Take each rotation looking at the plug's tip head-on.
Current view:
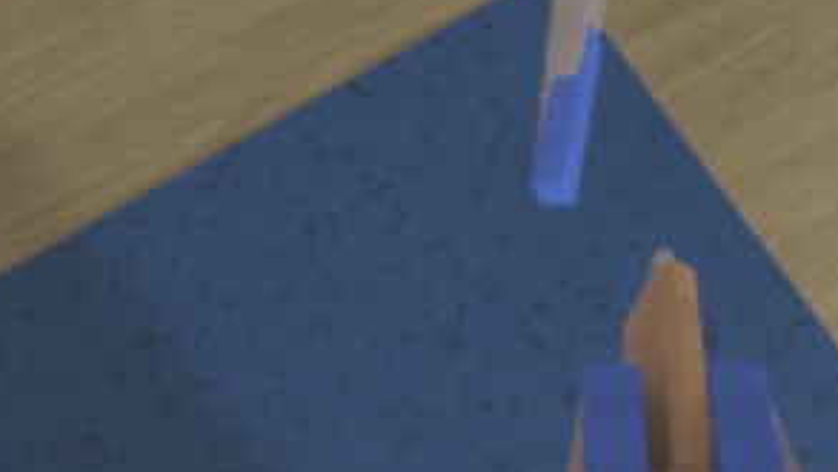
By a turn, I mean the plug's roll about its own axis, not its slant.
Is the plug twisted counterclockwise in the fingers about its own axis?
Yes
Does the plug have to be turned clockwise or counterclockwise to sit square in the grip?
Clockwise
